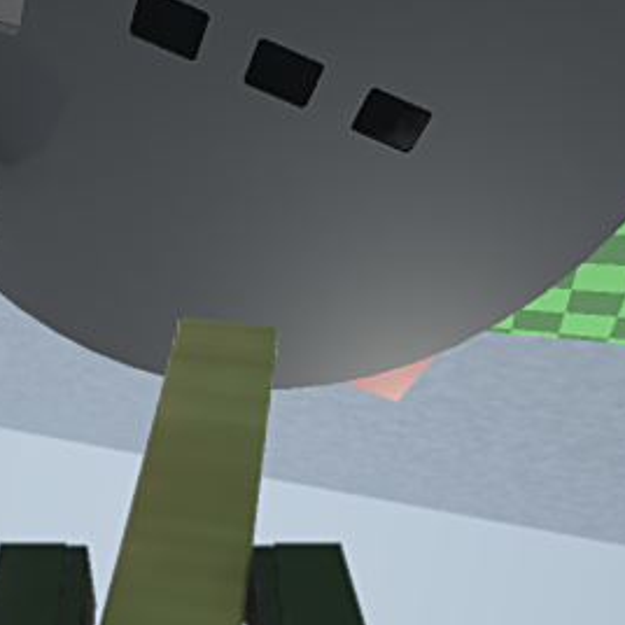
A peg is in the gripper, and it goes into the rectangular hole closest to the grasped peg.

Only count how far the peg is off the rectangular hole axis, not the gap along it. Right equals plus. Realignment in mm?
4.6 mm

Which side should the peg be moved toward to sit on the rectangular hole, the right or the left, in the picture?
right

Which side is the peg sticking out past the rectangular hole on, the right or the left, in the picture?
left

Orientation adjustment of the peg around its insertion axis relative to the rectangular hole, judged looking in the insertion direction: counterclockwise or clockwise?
clockwise

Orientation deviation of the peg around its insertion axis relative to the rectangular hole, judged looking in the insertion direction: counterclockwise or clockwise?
counterclockwise

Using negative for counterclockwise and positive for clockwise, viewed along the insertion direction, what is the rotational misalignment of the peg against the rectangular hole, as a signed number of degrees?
-19°

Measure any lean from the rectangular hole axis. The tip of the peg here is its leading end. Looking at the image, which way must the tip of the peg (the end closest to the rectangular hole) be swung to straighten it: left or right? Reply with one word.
left

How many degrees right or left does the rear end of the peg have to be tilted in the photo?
2° right.

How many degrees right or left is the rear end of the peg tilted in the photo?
2° left.

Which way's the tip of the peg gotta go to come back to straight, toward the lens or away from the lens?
Toward

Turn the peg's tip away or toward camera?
toward

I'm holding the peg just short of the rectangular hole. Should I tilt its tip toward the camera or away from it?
Toward the camera.

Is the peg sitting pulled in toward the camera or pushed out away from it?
Pushed out away from the camera, 4.4 mm.

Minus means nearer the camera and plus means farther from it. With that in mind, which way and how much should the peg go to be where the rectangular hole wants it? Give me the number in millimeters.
-4.4 mm
